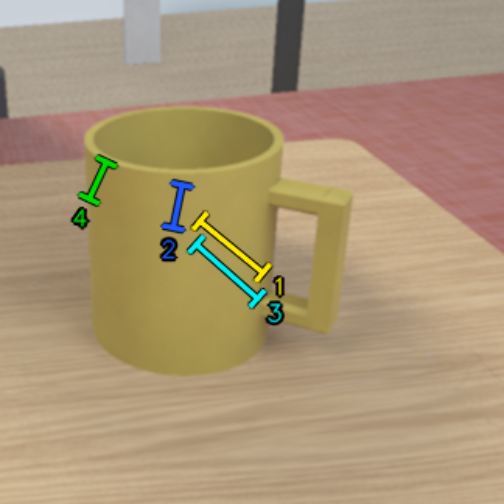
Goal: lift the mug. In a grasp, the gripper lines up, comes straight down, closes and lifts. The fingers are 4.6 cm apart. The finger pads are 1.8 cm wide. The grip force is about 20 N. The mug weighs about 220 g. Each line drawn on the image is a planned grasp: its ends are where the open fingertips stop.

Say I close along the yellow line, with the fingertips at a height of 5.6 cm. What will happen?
It's held firmly, and lifts cleanly.
